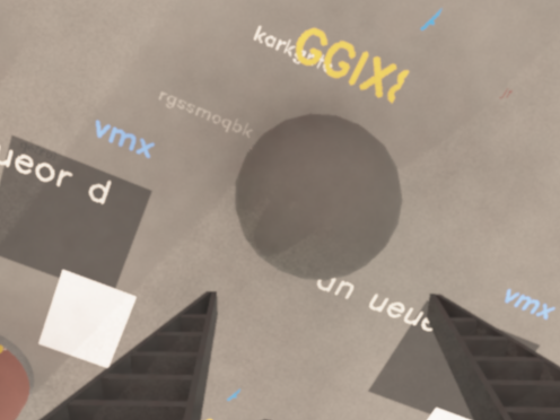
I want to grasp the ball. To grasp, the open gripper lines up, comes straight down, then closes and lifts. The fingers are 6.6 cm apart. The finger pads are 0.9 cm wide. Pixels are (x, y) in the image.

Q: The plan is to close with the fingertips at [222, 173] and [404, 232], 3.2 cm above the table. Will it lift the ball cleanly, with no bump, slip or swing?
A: Yes
